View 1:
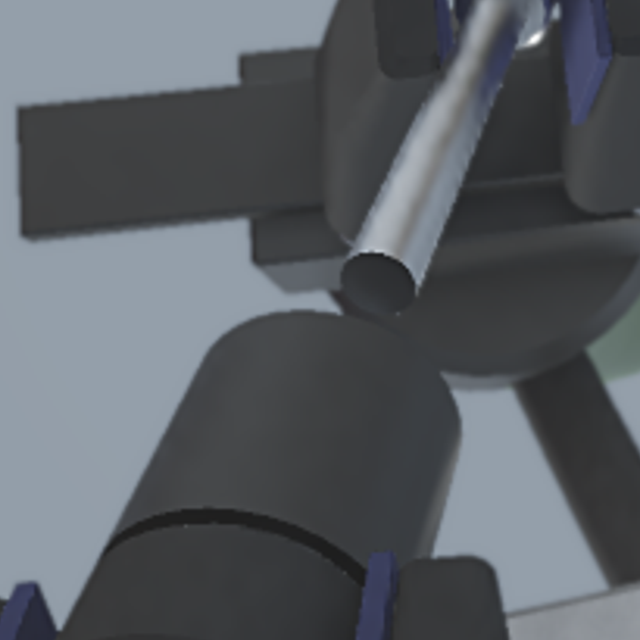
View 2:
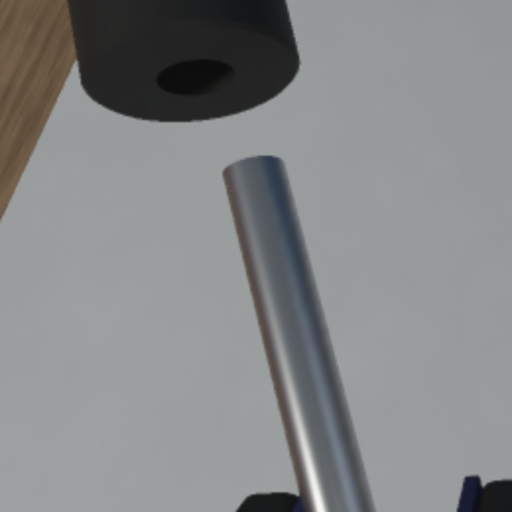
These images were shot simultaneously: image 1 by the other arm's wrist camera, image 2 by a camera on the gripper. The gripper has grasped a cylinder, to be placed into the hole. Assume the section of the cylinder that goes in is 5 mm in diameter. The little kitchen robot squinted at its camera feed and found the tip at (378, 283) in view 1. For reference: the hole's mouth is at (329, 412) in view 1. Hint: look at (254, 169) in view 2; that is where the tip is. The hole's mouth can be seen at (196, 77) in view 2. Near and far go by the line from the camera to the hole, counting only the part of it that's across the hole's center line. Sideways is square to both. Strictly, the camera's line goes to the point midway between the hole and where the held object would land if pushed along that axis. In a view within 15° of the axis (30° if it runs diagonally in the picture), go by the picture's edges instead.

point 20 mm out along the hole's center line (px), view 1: (405, 219)
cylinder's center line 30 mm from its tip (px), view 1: (479, 56)
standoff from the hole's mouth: 7.7 mm
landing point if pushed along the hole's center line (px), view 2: (236, 90)
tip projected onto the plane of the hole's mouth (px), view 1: (346, 364)
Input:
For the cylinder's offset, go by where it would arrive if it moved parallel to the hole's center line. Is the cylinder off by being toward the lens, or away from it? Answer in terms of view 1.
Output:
Toward the lens, 4.2 mm.
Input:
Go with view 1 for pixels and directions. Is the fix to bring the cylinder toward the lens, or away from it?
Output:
Away from the lens, 4.2 mm.
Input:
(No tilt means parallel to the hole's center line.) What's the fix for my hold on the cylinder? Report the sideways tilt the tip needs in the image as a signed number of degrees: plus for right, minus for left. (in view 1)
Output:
2°
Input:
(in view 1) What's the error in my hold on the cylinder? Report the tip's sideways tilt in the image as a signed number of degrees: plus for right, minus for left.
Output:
-2°
